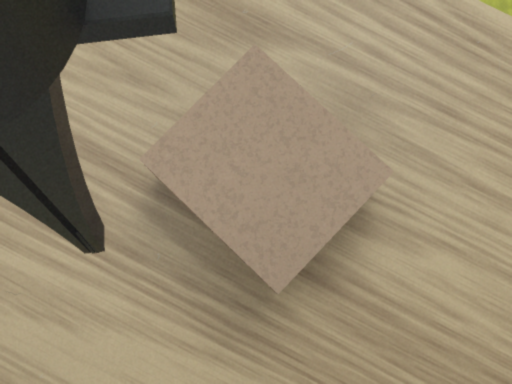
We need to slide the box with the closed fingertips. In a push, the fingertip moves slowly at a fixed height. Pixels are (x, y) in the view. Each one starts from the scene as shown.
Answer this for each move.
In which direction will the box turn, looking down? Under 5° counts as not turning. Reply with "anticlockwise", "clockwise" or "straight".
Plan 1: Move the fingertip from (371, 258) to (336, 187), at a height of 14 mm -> anticlockwise
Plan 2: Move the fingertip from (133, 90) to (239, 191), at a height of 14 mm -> anticlockwise
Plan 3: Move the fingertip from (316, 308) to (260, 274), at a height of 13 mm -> clockwise
